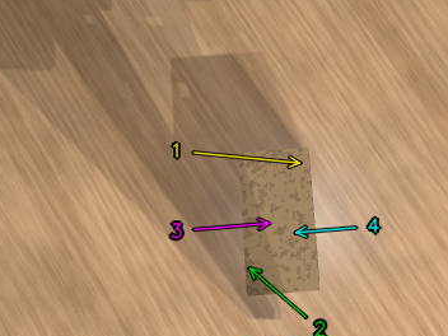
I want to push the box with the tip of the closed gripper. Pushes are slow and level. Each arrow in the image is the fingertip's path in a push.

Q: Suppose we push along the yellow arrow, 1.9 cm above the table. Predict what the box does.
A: It slides, and turns clockwise by about 45° (seen from above).
